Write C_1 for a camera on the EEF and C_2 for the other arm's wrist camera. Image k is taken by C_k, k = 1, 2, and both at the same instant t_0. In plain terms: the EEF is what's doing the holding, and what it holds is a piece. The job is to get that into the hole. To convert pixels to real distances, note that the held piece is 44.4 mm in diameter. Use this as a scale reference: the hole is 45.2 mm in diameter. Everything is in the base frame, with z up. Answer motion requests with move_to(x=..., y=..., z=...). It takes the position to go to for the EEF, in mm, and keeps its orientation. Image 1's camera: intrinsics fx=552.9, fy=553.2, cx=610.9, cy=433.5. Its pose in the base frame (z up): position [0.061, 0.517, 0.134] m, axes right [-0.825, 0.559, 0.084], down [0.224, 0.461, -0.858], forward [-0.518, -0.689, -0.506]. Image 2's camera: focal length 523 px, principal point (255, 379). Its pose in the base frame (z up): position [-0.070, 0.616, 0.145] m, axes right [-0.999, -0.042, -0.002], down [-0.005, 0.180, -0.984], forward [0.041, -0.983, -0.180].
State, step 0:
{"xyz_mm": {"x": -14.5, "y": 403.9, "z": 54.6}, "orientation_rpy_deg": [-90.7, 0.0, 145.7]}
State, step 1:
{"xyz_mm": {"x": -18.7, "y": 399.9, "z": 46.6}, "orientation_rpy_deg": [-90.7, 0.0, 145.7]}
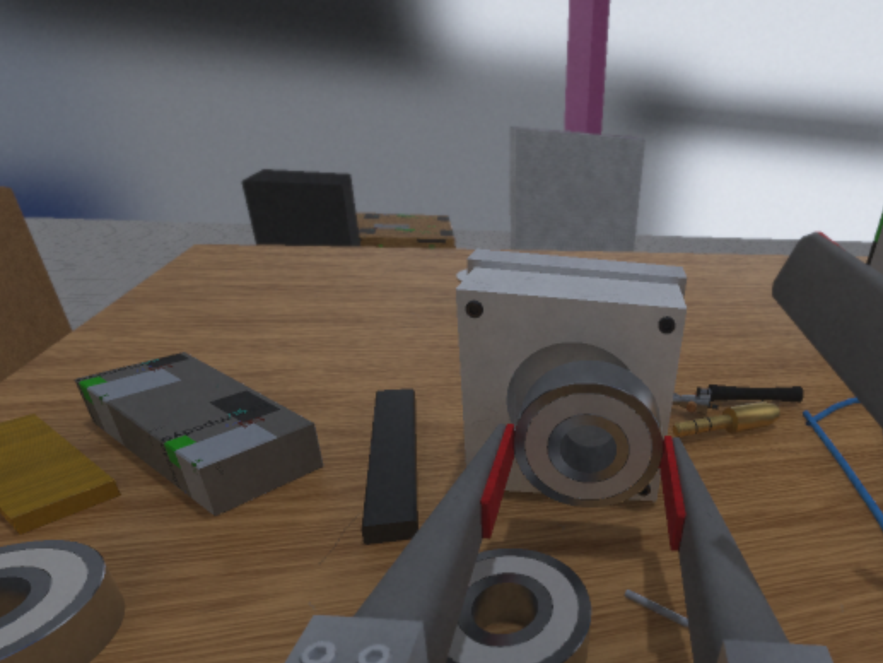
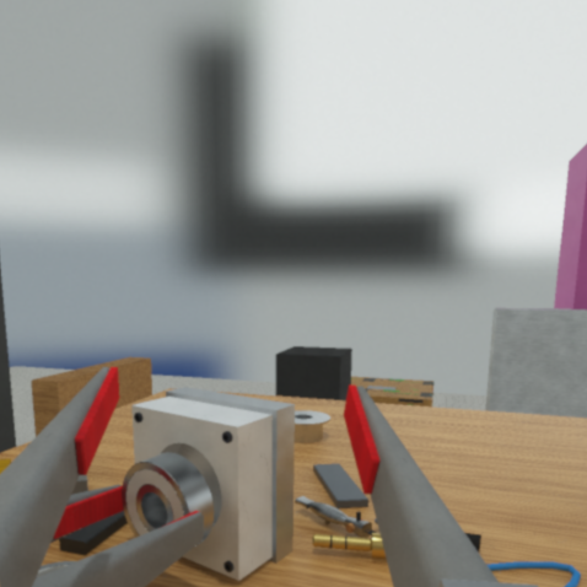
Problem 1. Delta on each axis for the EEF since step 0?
{"x": -4.2, "y": -4.0, "z": -8.0}
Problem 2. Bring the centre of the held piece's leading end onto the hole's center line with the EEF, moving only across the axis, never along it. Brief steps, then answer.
Now at {"x": -18.7, "y": 399.9, "z": 46.6}
Move by {"x": 4.8, "y": -3.3, "z": 0.0}
x: -18.7 + 4.8 = -13.9
y: 399.9 - 3.3 = 396.6
z: 46.6 + 0.0 = 46.6
=> move_to(x=-13.9, y=396.6, z=46.6)
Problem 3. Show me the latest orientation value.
[-90.7, 0.0, 145.7]
